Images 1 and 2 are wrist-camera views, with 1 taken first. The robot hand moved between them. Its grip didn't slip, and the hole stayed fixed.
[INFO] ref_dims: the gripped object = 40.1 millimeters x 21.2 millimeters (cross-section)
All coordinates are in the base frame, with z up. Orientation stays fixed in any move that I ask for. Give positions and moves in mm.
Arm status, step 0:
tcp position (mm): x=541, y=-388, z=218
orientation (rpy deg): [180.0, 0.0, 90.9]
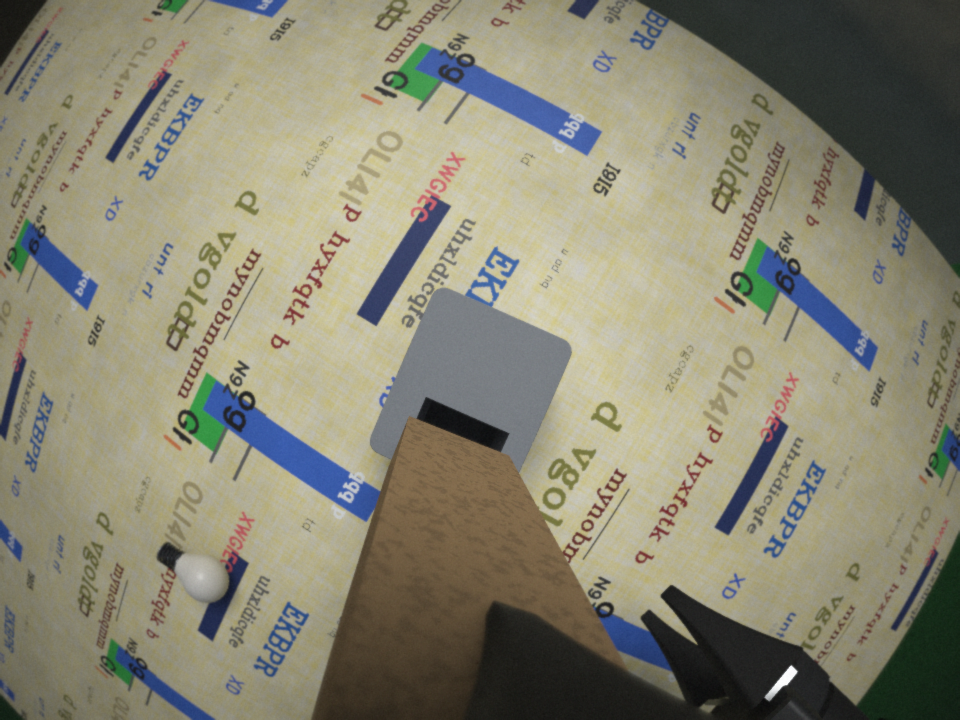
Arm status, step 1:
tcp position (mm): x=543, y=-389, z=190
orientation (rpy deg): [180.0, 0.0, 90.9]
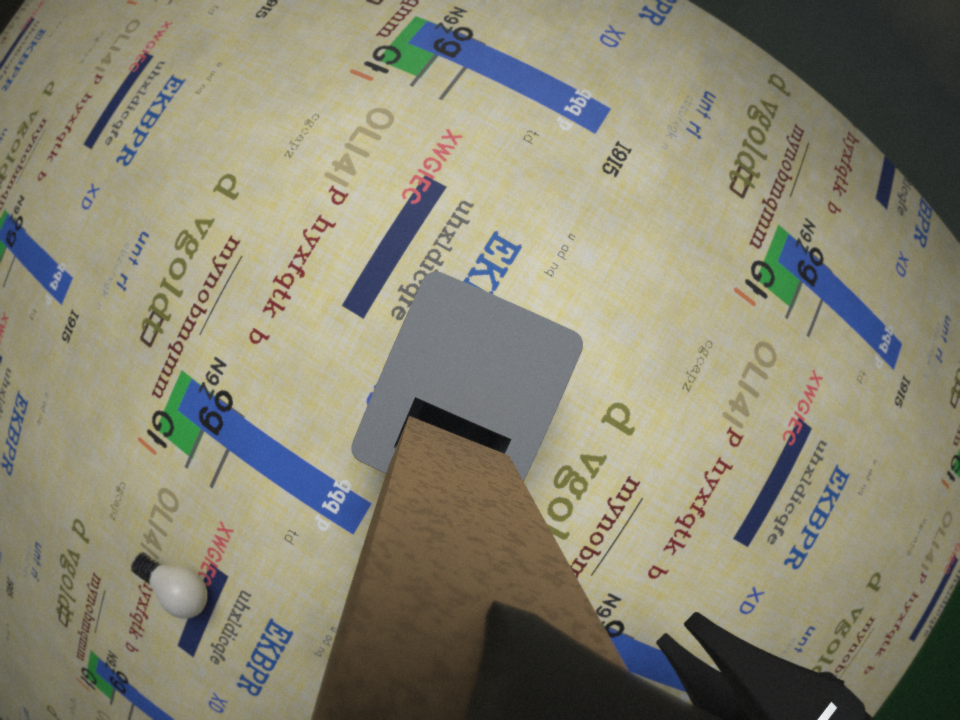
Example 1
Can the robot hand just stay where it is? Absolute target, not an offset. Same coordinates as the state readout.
x=543, y=-389, z=190
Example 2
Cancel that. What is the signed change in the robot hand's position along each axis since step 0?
x=2, y=-1, z=-28
